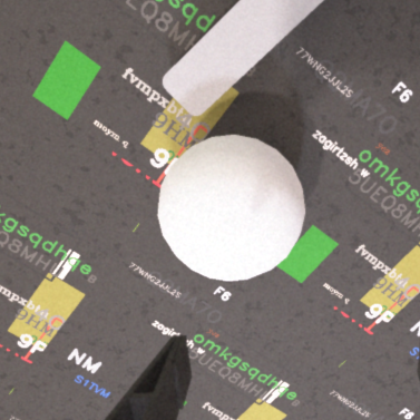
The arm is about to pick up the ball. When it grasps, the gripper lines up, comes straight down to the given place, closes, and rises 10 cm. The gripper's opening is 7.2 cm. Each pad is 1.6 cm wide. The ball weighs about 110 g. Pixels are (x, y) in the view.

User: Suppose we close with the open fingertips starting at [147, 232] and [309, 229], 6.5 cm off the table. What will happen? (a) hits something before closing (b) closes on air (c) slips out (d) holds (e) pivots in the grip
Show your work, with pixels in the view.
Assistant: Way in: clear.
The fingers overlap it by 0.7 cm from their tips.
They meet a corner or a slope.
That's too steep for friction to hold.
Answer: c
